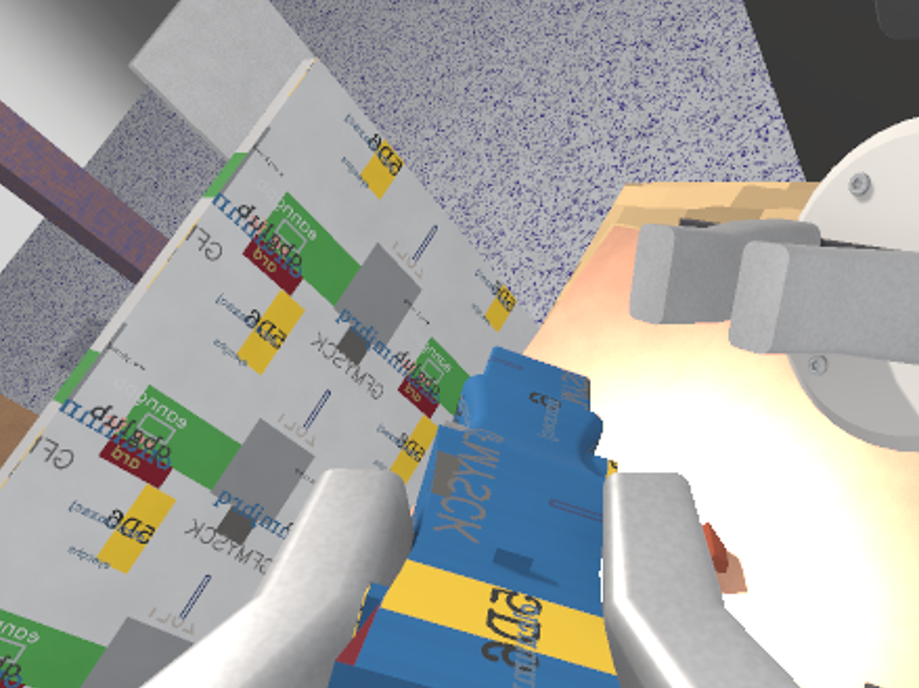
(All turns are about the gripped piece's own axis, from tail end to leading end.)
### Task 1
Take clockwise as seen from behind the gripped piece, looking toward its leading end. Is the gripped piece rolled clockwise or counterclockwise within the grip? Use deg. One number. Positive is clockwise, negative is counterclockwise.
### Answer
20

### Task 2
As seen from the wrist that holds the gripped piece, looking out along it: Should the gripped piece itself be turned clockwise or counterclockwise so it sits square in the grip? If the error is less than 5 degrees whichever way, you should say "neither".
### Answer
Counterclockwise

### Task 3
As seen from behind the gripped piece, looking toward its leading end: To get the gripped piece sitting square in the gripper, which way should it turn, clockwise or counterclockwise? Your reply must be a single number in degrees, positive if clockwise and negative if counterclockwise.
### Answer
-20

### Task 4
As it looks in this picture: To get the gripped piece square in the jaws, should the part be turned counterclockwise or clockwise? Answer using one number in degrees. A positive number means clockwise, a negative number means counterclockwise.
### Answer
-20
